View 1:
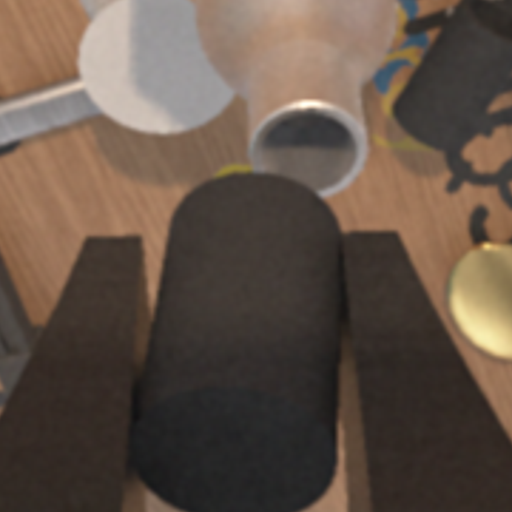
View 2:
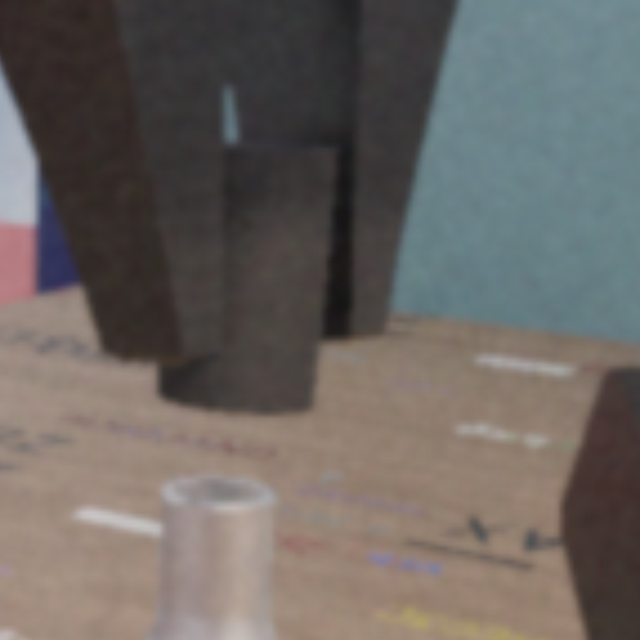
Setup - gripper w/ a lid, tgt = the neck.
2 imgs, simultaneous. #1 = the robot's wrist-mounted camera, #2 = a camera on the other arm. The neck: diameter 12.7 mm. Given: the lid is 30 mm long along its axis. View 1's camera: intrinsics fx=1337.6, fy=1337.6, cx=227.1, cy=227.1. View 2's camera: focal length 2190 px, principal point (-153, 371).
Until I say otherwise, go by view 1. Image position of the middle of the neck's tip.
(308, 153)
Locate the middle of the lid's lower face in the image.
(255, 239)
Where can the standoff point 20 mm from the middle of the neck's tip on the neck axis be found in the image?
(319, 273)
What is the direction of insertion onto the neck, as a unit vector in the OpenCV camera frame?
[0.00, -0.62, 0.79]
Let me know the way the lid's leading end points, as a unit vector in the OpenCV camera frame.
[0.08, -0.64, 0.76]
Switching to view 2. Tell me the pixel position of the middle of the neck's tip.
(217, 491)
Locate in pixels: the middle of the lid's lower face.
(234, 401)
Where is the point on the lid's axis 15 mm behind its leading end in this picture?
(244, 273)
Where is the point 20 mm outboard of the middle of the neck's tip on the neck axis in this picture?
(223, 319)
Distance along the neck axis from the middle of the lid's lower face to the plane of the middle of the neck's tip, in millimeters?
8.8 mm
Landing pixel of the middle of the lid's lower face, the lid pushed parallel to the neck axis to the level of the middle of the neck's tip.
(231, 475)
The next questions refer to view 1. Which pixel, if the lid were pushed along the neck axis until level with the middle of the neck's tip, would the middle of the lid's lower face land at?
(253, 189)
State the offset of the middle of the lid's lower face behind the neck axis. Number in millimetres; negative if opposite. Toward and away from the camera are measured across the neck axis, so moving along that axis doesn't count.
4.2
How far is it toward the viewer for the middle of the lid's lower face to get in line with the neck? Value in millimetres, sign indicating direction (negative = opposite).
4.2
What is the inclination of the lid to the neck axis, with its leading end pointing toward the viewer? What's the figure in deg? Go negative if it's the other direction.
1.5
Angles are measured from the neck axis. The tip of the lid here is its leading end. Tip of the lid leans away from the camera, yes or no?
No
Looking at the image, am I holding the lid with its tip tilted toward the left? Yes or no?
No
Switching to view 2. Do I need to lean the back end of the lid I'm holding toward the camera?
Yes.
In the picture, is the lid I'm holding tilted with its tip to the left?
Yes
